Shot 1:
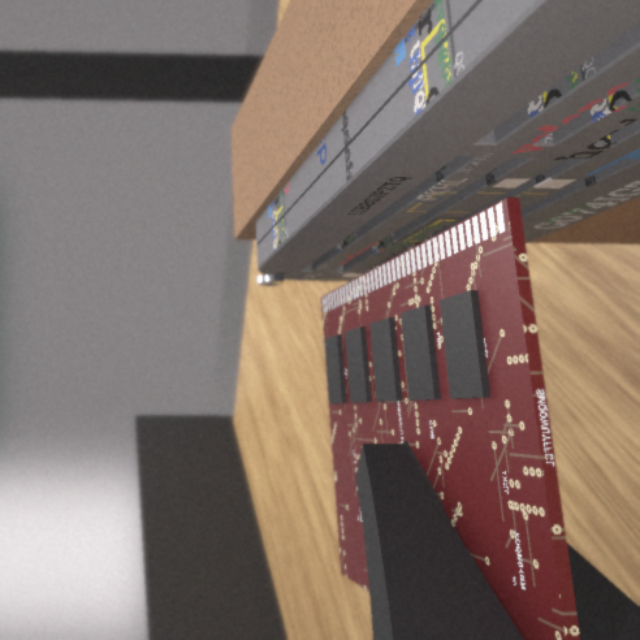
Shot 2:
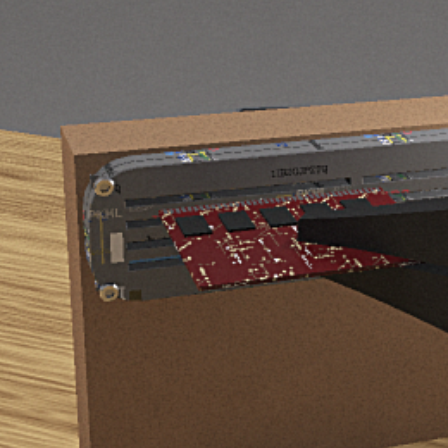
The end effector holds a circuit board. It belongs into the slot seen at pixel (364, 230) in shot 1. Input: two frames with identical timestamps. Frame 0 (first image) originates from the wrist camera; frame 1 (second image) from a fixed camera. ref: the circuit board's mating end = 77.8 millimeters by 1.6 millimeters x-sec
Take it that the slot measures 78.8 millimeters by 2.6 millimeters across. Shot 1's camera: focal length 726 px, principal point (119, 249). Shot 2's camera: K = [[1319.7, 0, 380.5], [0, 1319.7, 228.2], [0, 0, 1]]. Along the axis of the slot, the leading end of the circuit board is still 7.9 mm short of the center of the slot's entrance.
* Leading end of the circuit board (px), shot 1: (390, 261)
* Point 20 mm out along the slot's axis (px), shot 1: (372, 336)
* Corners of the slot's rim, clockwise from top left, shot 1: (302, 271), (455, 159), (474, 159), (312, 271)
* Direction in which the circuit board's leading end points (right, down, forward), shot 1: [-0.01, -0.98, 0.22]
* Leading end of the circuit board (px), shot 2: (272, 200)
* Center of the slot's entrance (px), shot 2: (241, 192)
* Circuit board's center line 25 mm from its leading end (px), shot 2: (294, 229)
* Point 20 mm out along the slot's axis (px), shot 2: (257, 213)
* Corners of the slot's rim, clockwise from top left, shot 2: (127, 199), (348, 178), (348, 185), (128, 207)
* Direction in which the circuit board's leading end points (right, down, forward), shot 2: [-0.35, -0.39, 0.85]
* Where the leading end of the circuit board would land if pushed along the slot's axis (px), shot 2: (266, 192)
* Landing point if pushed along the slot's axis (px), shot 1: (386, 218)
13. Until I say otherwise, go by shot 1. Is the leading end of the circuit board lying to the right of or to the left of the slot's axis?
Right
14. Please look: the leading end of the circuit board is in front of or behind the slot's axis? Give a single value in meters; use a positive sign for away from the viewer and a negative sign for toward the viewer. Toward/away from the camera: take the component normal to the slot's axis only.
-0.0079
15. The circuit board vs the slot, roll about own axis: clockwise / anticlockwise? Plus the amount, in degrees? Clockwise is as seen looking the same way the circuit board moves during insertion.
0 deg
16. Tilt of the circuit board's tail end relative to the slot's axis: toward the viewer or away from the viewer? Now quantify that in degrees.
1 deg away
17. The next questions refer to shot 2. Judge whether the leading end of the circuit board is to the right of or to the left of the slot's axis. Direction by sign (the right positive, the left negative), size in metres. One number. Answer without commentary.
0.0087
